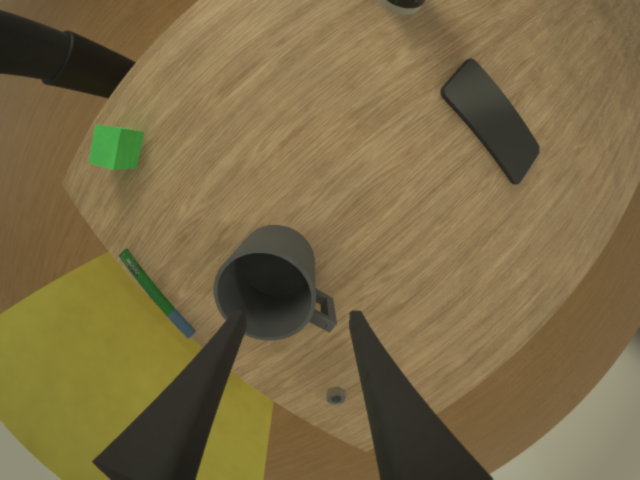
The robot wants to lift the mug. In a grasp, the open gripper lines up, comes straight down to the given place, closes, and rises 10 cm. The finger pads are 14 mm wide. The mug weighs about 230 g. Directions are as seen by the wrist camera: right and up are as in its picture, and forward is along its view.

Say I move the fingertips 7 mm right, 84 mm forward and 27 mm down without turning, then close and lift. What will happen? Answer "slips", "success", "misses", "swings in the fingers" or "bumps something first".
bumps something first

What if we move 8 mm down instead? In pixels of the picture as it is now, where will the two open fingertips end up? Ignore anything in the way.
(246, 331) and (348, 331)

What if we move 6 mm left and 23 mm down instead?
(239, 352) and (339, 354)

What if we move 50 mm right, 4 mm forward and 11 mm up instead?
(327, 301) and (425, 297)

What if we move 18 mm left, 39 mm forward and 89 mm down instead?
(246, 400) and (319, 402)
